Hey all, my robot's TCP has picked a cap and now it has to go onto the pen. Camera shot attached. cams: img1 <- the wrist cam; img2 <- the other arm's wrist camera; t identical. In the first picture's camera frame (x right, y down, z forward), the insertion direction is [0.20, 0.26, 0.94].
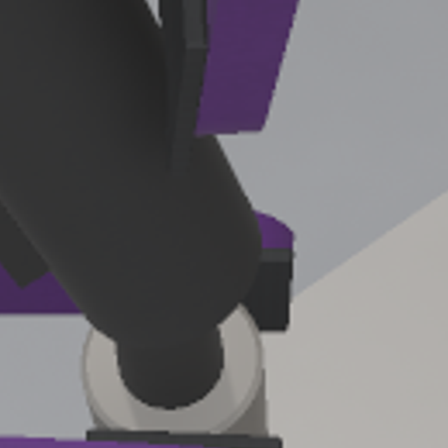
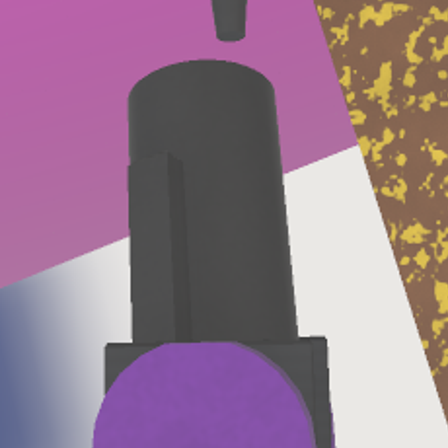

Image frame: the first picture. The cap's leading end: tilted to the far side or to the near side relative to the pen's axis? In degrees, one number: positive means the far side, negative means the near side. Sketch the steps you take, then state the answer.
Leading end at x=165, y=259
30 mm back along its center line: x=35, y=49
If it were straight, that would be at x=132, y=53
The difference has a component of 29.7 px to the far side
At about 14.31 px/mm, that's 29.7 / 14.31 = 2.1 mm
Its tail end leans asin(2.1 / 30) = 4° that way, so its leading end points to the near side
Answer: -4
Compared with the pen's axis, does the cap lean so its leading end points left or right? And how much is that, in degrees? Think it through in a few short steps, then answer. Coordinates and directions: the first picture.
Leading end at x=165, y=259
30 mm back along its center line: x=35, y=49
If it were straight, that would be at x=132, y=53
The difference has a component of 96.3 px left
At about 16.35 px/mm, that's 96.3 / 16.35 = 5.9 mm
Its tail end leans asin(5.9 / 30) = 11° that way, so its leading end points right
Answer: 11 degrees right
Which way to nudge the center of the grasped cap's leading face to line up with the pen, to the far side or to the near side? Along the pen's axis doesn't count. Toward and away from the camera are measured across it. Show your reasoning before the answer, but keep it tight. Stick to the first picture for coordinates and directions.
The first picture: leading end at x=165, y=259, pen at x=152, y=251
The second picture: leading end at x=200, y=97, pen at x=230, y=36
Let g be the gap along the axis, d the offset away from the first picture's camera, and s the offset to the right in the first picture
s ≈ 0.9 mm
In the first picture it looks -0.8 mm out along the axis: 0.43 g + 0.9 d - 0.01 s = -0.8
In the second picture it looks 5.9 mm out along the axis: 0.93 g - 0.08 d + 0.36 s = 5.9
Solving: g = 5.7 mm, d = -3.6 mm
Answer: far side
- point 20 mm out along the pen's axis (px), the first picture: x=130, y=128
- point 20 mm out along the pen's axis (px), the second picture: x=240, y=233
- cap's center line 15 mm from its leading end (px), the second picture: x=209, y=235
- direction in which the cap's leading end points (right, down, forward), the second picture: [-0.03, -0.88, 0.47]
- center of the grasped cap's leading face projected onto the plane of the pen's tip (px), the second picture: x=198, y=44
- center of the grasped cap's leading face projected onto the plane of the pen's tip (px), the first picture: x=170, y=290
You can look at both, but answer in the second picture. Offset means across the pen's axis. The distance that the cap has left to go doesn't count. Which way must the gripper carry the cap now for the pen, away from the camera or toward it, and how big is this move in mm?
Toward the camera, 1.7 mm.
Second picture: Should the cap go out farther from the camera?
No
